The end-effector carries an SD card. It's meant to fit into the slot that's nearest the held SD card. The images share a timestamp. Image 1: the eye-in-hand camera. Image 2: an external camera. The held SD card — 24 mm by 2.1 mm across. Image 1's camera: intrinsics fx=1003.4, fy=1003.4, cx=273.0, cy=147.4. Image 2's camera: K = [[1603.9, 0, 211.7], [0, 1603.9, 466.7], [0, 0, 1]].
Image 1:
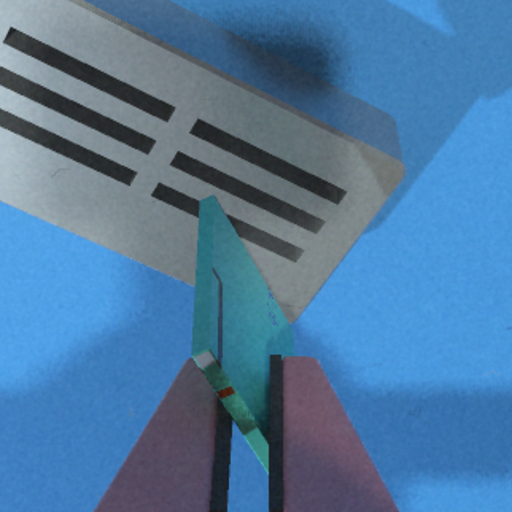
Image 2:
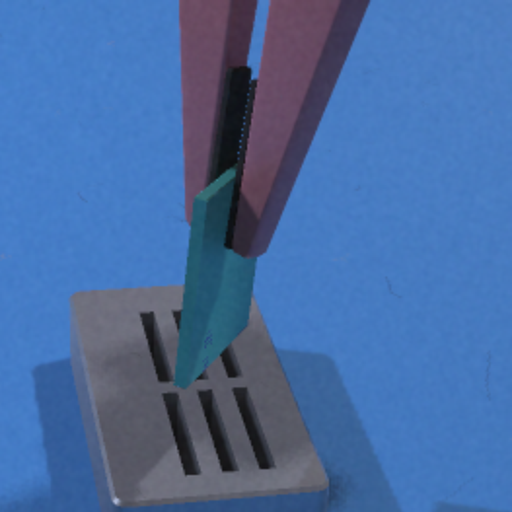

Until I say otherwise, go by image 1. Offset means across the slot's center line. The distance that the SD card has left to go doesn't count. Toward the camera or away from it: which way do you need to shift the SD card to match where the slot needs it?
Toward
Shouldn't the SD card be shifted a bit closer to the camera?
Yes
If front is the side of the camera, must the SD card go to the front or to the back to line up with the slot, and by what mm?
To the front, 1.8 mm.
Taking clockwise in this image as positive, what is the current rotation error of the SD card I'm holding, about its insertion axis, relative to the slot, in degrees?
+35°
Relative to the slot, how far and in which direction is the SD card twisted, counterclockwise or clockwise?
It's twisted 35° clockwise.
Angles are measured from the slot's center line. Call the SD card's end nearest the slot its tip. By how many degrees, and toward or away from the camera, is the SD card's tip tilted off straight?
4 degrees, away from the camera.
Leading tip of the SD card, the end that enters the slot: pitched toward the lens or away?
Away
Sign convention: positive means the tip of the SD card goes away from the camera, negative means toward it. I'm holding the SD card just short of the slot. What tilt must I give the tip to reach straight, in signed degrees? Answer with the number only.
-4
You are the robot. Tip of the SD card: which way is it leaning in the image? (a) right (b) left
b
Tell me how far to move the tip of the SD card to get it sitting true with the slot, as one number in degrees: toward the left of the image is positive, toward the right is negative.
-2°
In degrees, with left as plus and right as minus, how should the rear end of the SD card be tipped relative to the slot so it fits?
+2°
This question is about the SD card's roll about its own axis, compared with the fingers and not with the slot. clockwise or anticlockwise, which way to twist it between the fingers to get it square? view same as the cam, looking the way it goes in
clockwise
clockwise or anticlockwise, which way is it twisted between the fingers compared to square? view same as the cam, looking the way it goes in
anticlockwise
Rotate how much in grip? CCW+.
-25°
